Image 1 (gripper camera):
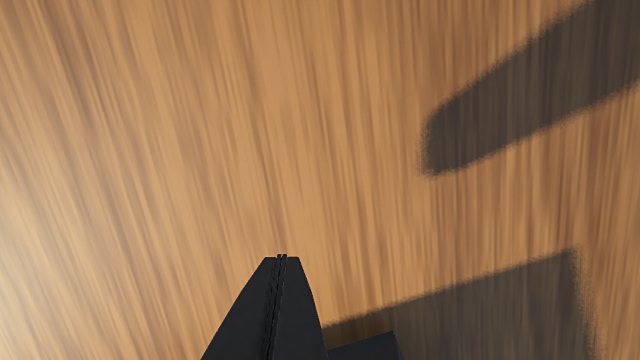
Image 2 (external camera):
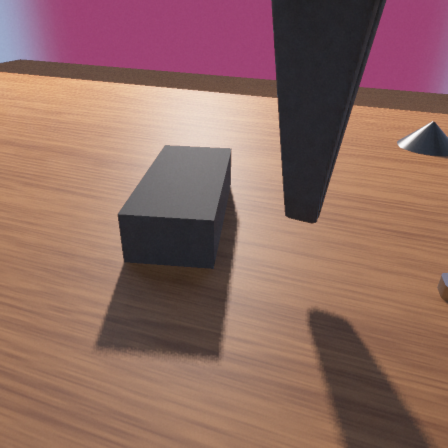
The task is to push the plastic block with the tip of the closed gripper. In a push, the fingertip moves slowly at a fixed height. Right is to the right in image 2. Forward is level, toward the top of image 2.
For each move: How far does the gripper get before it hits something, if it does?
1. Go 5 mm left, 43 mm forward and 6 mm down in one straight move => All the way
